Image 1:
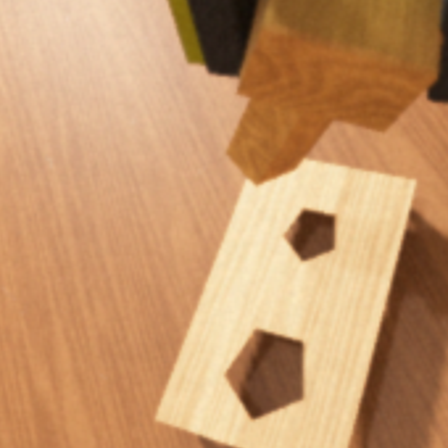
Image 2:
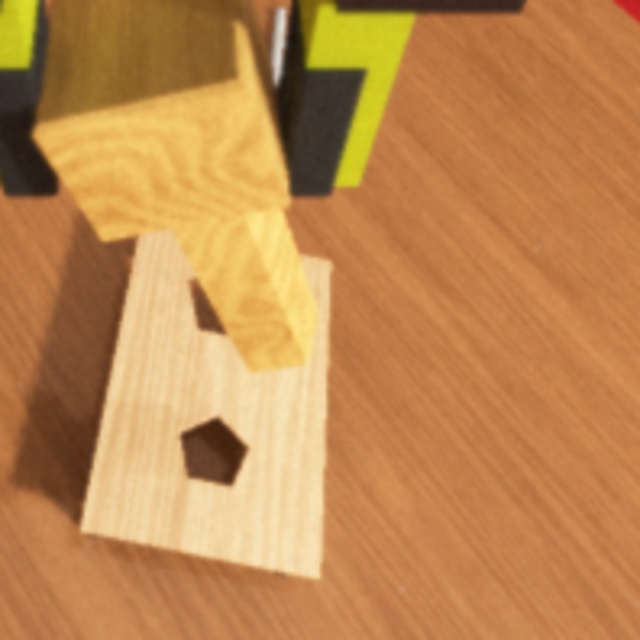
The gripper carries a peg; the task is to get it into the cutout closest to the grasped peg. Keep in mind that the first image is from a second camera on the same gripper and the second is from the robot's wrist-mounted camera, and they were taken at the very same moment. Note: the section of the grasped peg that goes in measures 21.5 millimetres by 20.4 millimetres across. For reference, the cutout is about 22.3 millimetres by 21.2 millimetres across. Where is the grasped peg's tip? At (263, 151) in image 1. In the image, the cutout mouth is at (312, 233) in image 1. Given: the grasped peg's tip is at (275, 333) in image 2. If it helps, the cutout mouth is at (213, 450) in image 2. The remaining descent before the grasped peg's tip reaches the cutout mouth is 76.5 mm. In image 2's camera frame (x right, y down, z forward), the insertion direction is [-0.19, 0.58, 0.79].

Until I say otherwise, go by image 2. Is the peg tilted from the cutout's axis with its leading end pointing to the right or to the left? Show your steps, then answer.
Leading end at (275, 333)
50 mm back along its center line: (219, 210)
If it were straight, that would be at (353, 217)
The difference has a component of 123.7 px to the left
At about 5.14 px/mm, that's 123.7 / 5.14 = 24.1 mm
Its upper end leans asin(24.1 / 50) = 29° that way, so its leading end points to the right
Answer: right
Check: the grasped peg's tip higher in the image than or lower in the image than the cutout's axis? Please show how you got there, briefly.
Leading end at (275, 333), cutout at (213, 450)
Gap along the axis ≈ 76.5 mm
Pushed straight in, it lands at (201, 443)
Its miss has a component of 6.6 px toward the top of the picture
Scale that way ≈ 3.26 px/mm
Offset = 6.6 / 3.26 = 2.0 mm
Answer: higher
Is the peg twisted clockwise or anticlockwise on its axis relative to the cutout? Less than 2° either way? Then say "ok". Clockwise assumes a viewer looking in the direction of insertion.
anticlockwise
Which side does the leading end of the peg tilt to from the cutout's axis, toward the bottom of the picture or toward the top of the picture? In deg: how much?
down, 3°
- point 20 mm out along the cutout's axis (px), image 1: (299, 214)
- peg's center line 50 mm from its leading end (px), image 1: (303, 82)
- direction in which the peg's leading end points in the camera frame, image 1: [-0.29, 0.41, 0.86]
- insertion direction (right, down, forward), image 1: [0.20, 0.53, 0.82]
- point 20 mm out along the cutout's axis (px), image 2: (229, 427)
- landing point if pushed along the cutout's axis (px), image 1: (320, 239)
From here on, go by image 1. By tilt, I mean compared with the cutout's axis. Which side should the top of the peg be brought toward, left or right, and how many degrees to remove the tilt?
Left, 28°
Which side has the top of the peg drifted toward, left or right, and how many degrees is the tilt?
Right, 28°
